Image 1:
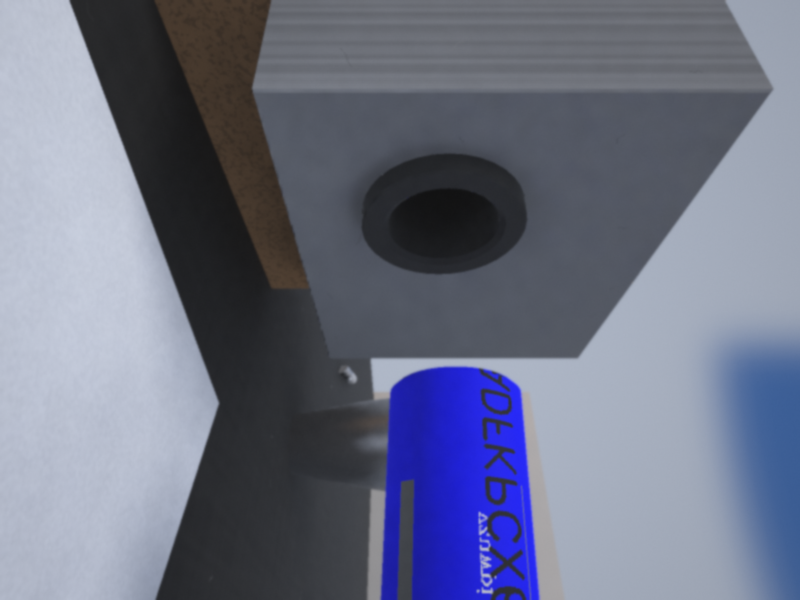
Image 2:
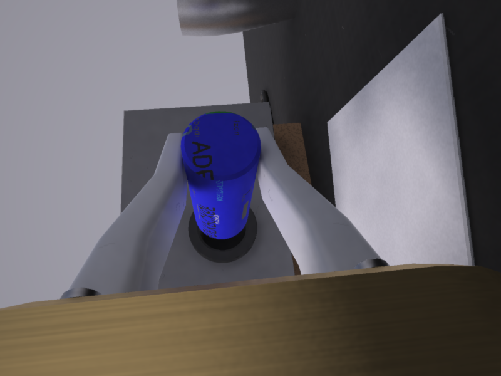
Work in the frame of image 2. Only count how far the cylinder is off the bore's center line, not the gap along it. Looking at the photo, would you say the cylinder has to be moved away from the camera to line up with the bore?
Yes
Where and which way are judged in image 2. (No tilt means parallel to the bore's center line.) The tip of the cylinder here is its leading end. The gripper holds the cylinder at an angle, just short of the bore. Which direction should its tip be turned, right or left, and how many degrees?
Right, 2 degrees
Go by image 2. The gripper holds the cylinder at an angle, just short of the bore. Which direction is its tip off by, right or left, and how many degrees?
Left, 2 degrees
